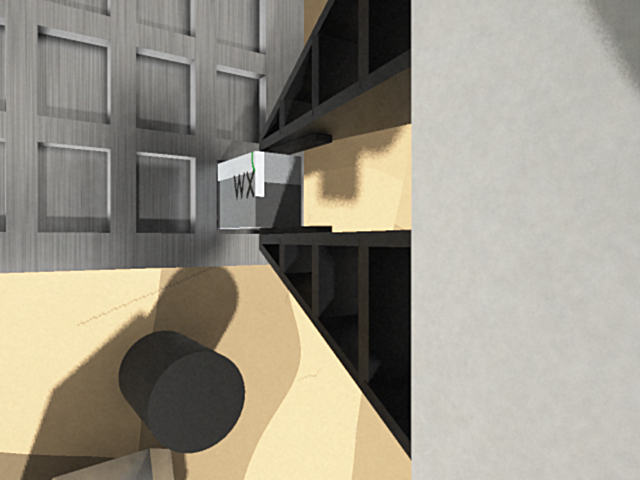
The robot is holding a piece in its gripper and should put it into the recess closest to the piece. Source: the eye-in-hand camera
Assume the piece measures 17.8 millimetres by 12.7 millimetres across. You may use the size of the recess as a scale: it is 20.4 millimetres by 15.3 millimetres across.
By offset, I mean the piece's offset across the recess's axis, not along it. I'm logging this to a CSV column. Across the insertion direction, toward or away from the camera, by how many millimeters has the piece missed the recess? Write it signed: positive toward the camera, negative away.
1.0
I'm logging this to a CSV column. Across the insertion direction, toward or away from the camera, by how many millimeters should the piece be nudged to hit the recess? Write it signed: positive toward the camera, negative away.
-1.0
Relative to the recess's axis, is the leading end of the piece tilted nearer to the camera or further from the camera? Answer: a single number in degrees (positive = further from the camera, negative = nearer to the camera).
0
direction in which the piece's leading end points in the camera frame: [-0.56, 0.00, 0.83]
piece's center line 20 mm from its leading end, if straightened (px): x=272, y=191
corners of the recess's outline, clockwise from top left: x=216, y=159, x=266, y=164, x=266, y=234, x=216, y=233
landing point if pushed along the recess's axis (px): x=238, y=197
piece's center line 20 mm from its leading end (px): x=272, y=191
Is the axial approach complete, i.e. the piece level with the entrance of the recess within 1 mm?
yes
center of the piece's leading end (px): x=239, y=197
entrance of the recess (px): x=242, y=198
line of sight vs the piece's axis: 25°
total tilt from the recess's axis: 0°
